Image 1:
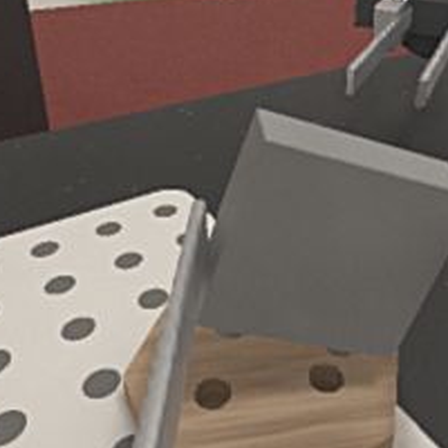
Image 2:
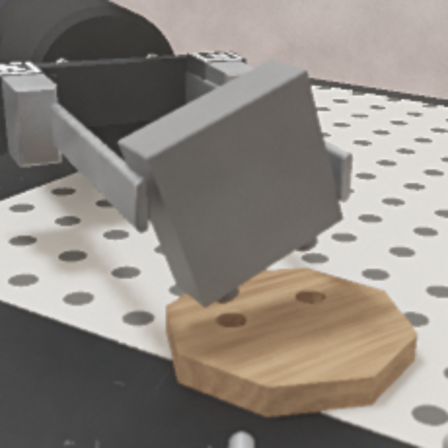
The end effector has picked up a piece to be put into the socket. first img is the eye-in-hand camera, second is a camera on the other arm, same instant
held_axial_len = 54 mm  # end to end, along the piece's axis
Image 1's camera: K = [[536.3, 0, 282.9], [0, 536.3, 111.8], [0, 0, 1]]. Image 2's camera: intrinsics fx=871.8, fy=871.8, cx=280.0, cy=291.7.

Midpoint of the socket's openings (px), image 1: (270, 385)
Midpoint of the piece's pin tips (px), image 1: (283, 337)
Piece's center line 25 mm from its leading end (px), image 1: (319, 257)
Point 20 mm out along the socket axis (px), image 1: (270, 324)
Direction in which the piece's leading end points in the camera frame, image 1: [-0.34, 0.89, 0.31]
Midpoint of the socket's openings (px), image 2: (271, 307)
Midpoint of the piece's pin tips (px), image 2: (266, 270)
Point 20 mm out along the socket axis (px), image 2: (274, 246)
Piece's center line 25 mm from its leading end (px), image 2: (243, 198)
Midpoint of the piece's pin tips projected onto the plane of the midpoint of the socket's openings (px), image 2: (265, 312)
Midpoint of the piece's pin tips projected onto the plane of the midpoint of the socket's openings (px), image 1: (282, 378)
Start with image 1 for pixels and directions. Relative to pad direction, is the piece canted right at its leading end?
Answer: No
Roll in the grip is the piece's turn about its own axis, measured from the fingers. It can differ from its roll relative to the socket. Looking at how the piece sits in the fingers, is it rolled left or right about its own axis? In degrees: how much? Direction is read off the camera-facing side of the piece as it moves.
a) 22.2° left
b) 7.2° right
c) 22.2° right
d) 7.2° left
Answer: b
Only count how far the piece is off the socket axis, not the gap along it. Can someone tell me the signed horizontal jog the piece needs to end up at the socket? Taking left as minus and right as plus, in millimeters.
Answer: -3.2 mm
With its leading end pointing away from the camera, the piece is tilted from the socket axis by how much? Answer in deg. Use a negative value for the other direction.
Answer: -2.3
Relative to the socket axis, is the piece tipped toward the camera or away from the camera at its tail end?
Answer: Away
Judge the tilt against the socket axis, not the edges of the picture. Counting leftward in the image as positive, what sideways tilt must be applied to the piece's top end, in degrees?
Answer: 19.7°
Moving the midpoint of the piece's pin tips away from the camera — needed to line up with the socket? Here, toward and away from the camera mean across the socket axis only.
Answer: No
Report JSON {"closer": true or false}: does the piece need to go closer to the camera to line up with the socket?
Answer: {"closer": true}
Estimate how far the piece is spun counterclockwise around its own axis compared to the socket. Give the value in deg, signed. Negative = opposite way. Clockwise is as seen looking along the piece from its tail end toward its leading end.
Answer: -1.1
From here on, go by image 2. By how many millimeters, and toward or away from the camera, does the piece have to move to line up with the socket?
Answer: 3.1 mm away from the camera.
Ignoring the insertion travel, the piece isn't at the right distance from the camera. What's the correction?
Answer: Move it farther from the camera.
